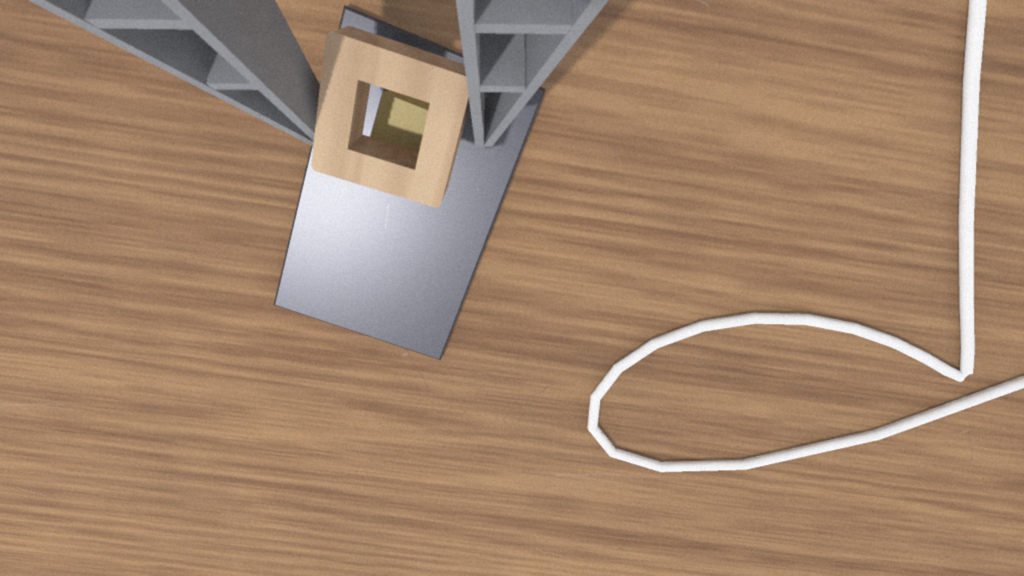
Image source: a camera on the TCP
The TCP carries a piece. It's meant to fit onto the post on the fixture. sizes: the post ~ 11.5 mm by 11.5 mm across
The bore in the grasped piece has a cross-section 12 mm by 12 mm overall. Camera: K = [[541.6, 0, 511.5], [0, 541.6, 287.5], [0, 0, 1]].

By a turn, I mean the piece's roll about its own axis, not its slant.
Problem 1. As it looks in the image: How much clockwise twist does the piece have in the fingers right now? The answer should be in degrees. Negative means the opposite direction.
+16

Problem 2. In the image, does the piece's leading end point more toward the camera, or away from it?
Away
